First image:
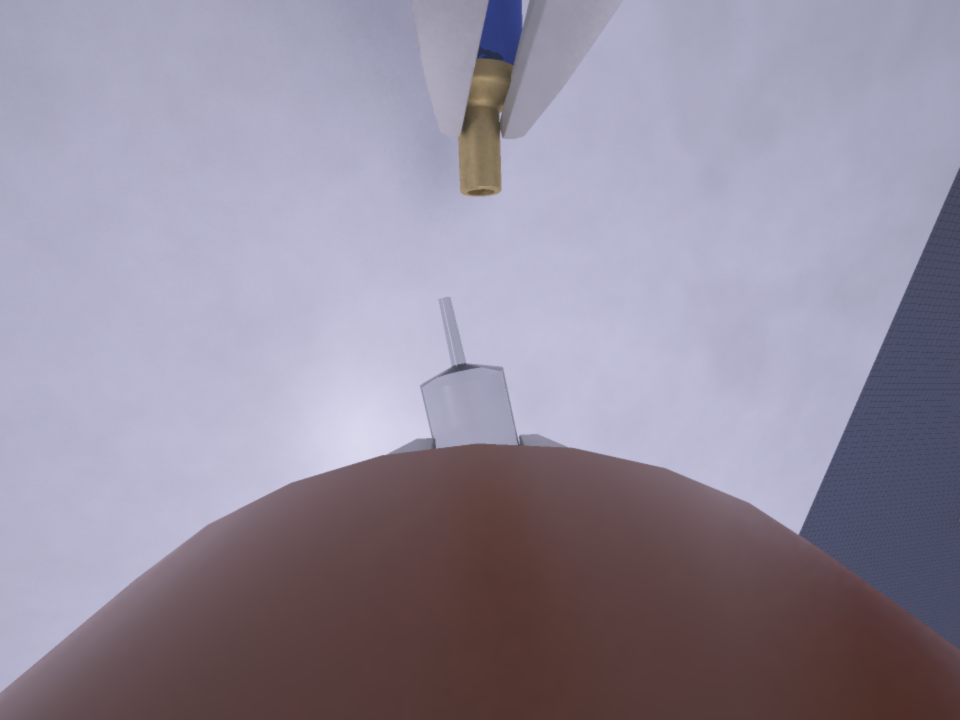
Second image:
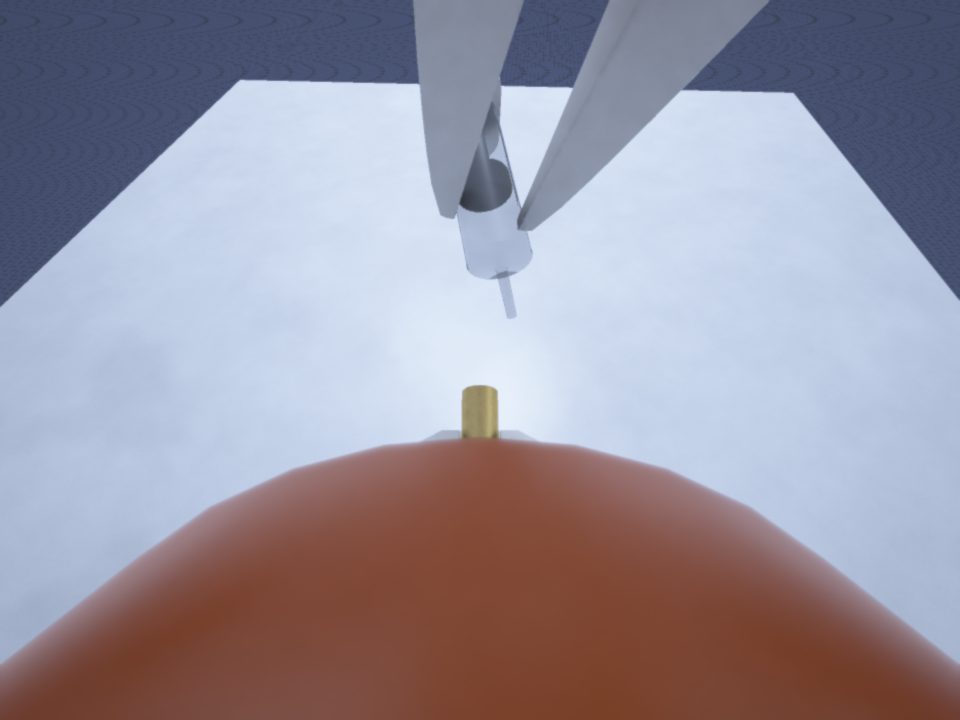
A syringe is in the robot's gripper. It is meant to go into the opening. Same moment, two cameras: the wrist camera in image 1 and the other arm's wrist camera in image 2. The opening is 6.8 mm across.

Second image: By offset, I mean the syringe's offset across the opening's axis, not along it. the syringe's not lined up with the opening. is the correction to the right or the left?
to the left

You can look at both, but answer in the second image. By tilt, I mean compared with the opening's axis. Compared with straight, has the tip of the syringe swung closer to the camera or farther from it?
farther

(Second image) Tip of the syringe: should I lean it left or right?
Left.

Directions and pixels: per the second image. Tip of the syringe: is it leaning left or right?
Right.

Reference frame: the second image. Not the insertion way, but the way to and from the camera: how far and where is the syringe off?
3 mm too far from the camera

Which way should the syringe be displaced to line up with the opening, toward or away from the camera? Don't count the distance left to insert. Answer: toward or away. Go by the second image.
toward

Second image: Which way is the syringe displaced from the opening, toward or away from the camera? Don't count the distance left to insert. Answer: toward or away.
away
